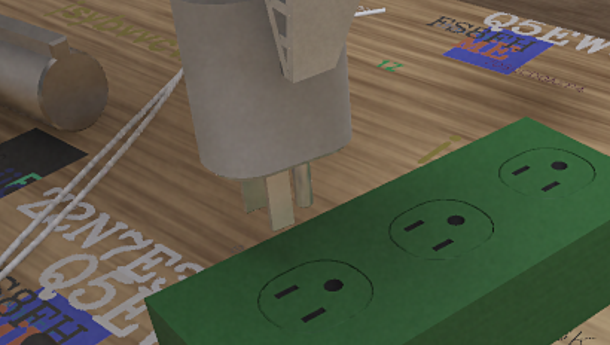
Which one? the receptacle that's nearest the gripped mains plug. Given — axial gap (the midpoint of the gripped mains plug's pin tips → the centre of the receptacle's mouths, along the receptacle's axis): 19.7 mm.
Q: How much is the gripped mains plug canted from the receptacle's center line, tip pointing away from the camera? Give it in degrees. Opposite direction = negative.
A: -5
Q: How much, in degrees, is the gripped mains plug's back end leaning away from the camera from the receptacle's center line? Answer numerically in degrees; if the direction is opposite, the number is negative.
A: 5
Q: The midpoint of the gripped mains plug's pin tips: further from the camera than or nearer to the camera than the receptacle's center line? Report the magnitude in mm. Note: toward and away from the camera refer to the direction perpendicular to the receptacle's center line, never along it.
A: Further, 11.5 mm
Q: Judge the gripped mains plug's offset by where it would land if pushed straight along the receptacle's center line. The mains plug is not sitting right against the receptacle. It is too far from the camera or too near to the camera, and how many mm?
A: Too far from the camera, by 11.5 mm.
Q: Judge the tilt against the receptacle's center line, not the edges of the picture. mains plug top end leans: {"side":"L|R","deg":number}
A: {"side":"R","deg":2}
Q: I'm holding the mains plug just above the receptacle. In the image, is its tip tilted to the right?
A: No
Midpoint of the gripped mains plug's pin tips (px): (286,211)
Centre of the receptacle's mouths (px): (315,294)
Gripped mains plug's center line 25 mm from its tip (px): (274,120)
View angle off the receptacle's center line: 51°
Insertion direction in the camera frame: [0.03, 0.73, 0.68]
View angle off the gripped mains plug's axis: 62°
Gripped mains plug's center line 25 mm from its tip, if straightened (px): (271,124)
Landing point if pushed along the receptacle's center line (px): (295,271)
